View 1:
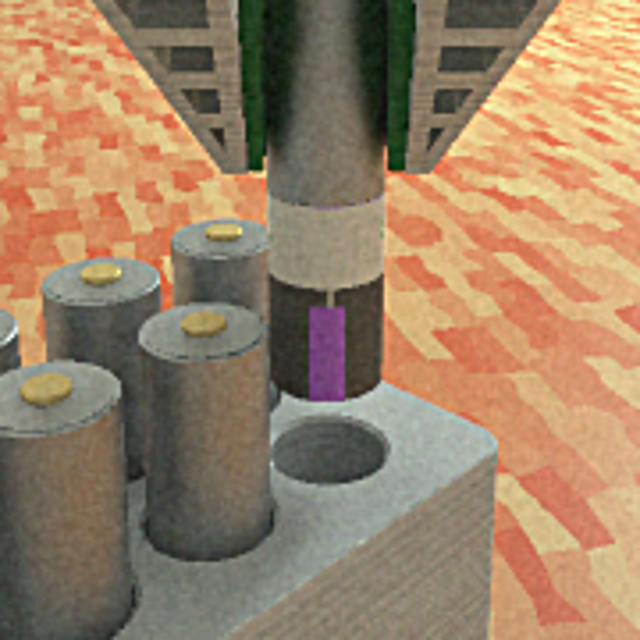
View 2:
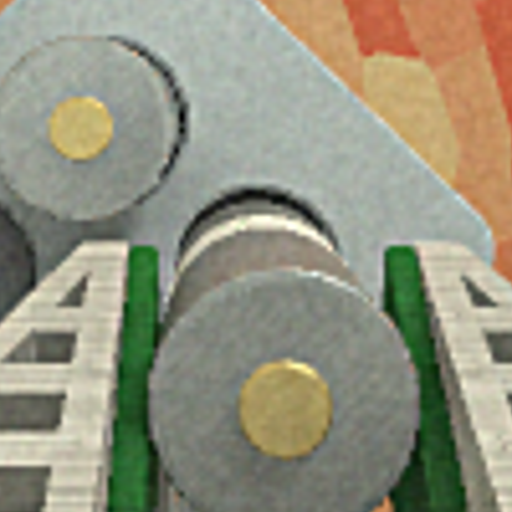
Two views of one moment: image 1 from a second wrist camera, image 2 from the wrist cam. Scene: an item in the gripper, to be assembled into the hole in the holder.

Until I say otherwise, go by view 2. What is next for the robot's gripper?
It's lined up and straight, so slide it straight in.
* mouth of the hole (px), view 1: (327, 447)
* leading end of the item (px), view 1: (326, 374)
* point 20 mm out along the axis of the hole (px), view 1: (328, 336)
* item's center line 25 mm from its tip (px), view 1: (326, 229)
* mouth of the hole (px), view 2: (255, 271)
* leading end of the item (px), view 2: (256, 286)
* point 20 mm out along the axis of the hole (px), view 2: (261, 294)
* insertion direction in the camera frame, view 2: [0.00, 0.06, 1.00]
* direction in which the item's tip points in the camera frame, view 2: [0.00, 0.06, 1.00]
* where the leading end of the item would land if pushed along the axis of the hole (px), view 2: (253, 272)
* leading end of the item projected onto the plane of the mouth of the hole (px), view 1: (326, 447)
